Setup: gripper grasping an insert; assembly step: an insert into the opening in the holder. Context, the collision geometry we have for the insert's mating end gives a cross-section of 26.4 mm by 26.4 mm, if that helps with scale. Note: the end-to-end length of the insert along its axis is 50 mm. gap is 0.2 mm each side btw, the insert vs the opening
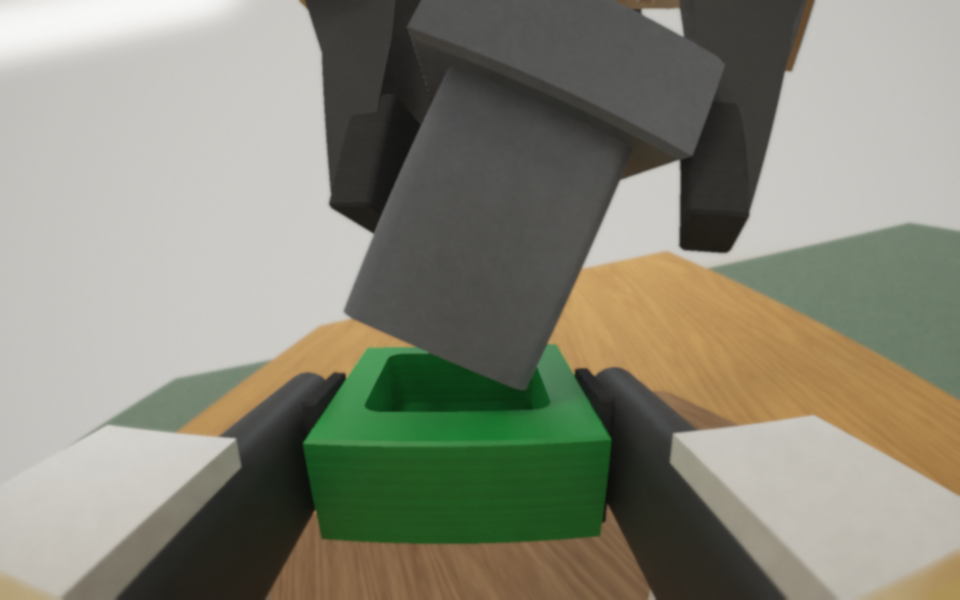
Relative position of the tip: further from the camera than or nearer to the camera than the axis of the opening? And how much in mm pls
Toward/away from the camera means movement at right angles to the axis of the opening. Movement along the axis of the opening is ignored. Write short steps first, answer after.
Tip at [440, 333], opening at [458, 377]
Gap along the axis ≈ 8.5 mm
Pushed straight in, it lands at [442, 385]
Its miss has a component of 7.2 px nearer to the camera
Scale that way ≈ 2.22 px/mm
Offset = 7.2 / 2.22 = 3.2 mm
=> Nearer, 3.2 mm
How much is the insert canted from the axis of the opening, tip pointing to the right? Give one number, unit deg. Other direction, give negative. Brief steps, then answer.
Tip at [440, 333]
50 mm back along its center line: [569, 42]
If it were straight, that would be at [434, 7]
The difference has a component of 137.0 px to the right
At about 6.52 px/mm, that's 137.0 / 6.52 = 21.0 mm
Its tail end leans asin(21.0 / 50) = 25° that way, so its tip points to the left
=> -25
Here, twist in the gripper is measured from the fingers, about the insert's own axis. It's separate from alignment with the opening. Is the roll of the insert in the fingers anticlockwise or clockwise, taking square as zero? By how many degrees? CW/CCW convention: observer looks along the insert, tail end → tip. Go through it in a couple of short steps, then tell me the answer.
Across its tip, its midline runs from [361, 299] to [519, 366]
Square in the fingers, that would run from [373, 297] to [516, 373]
So it's rolled about 22° anticlockwise
=> Anticlockwise, 22 deg
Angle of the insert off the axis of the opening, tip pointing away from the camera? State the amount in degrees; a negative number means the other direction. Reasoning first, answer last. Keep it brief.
If it were straight, the insert would be seen about 75° from end-on
It's seen about 78° from end-on
Its tail end leans 78 - 75 = 3° further from the camera, so its tip points nearer to the camera
=> -3
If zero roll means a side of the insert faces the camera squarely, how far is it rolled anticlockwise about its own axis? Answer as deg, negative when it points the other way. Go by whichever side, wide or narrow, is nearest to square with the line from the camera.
1
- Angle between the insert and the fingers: 22 deg
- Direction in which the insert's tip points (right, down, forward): [-0.40, 0.91, 0.12]
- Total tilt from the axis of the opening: 25 deg
